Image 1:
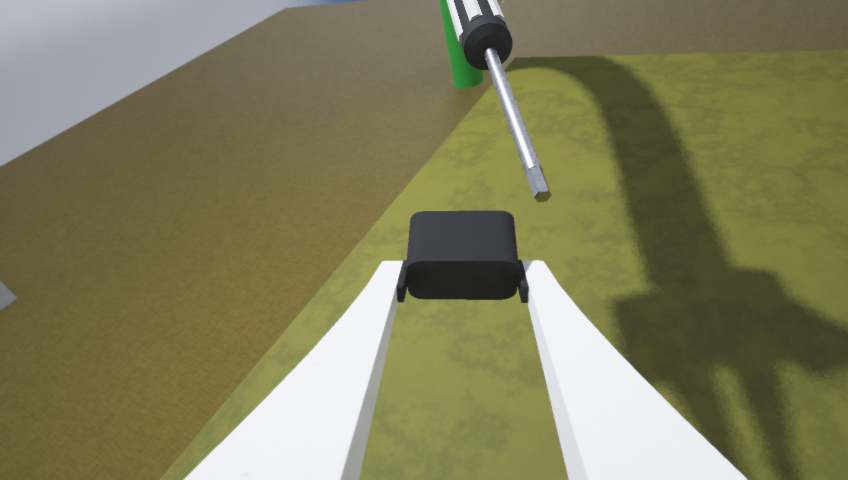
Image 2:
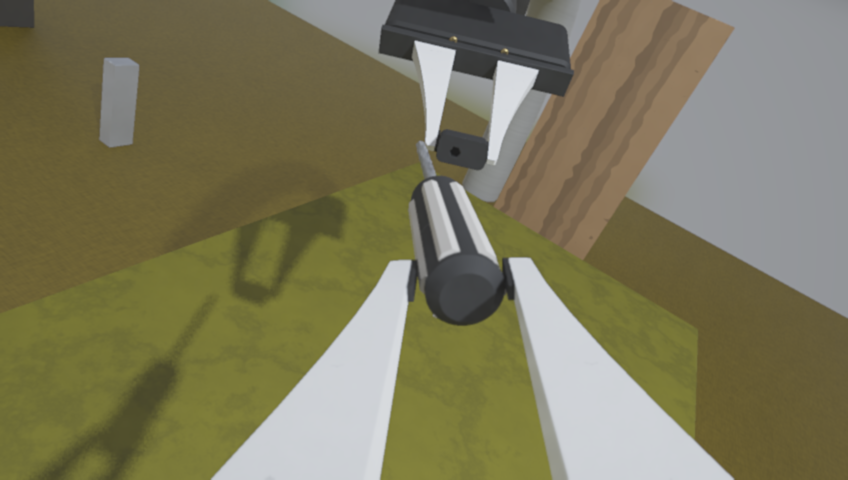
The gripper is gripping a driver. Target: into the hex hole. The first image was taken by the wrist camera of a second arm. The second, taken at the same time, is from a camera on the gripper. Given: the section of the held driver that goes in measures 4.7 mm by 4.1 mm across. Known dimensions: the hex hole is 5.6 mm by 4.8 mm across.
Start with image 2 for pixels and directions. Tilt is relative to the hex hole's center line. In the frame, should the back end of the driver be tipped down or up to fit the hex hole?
up
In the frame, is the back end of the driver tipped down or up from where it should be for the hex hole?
down
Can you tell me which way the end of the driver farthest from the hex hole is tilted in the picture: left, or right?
Right
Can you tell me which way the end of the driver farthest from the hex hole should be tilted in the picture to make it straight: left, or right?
Left
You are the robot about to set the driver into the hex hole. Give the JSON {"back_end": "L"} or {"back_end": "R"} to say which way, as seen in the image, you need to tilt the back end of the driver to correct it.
{"back_end": "L"}
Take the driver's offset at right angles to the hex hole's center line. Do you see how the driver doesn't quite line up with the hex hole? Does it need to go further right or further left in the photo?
It needs to go further right.
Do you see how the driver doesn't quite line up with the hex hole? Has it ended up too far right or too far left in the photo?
It's ended up too far left.
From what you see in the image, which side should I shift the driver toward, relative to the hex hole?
The right
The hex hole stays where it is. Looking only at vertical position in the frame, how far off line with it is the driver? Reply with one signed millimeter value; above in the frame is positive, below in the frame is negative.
+6 mm
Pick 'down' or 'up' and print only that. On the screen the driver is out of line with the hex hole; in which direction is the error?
up
